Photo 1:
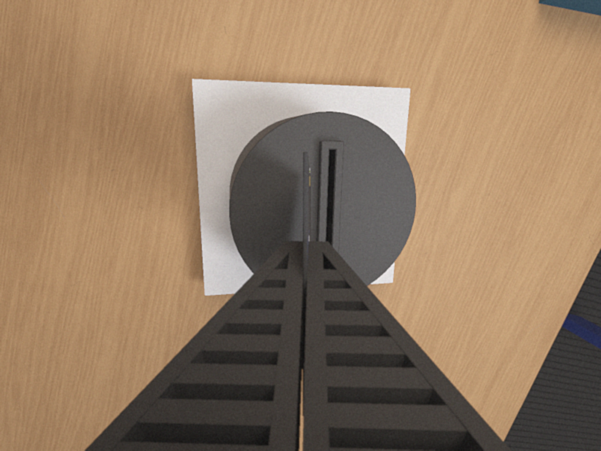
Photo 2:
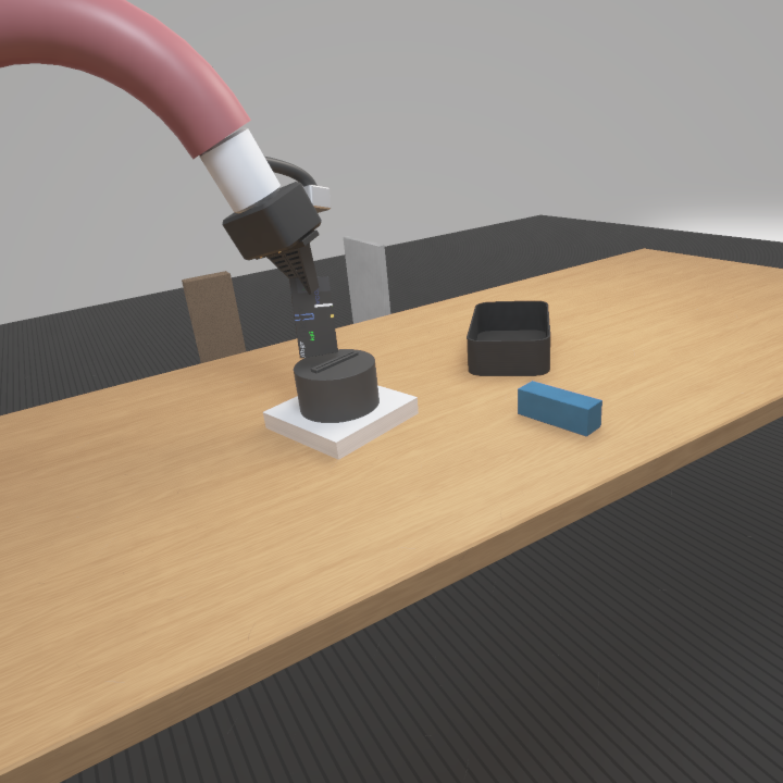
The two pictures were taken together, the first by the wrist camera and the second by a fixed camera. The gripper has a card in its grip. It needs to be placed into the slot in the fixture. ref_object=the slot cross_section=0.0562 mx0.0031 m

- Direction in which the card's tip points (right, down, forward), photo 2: [0.12, 0.99, 0.12]
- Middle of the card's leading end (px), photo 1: (309, 240)
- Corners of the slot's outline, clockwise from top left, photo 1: (329, 149), (336, 149), (331, 267), (324, 267)
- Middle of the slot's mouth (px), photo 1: (330, 211)

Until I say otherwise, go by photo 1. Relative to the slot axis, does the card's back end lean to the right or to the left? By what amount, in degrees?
Left, 13.0 degrees
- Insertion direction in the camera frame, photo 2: [0.09, 0.91, 0.41]
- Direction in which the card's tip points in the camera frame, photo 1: [0.04, -0.06, 1.00]
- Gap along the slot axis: 7 mm
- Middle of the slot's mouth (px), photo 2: (334, 360)

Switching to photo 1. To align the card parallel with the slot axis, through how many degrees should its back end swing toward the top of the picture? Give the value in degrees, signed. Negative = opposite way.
-11.4

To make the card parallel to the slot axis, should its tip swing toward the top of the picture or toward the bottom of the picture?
Up
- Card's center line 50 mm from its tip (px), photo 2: (313, 310)
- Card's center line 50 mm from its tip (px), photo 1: (307, 258)

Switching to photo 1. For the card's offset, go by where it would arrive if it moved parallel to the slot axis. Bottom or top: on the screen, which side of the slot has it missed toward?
bottom

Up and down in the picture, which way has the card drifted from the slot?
Down
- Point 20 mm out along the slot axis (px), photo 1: (343, 221)

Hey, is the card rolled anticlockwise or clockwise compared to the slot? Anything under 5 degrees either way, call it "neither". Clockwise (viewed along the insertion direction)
neither
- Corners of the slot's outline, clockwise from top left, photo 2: (314, 368), (352, 351), (353, 352), (316, 368)
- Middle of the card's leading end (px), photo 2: (319, 355)
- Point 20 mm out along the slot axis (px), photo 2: (332, 343)
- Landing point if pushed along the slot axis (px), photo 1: (306, 236)
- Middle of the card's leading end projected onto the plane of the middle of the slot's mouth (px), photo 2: (320, 361)

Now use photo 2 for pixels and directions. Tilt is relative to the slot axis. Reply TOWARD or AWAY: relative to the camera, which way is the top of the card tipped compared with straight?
AWAY
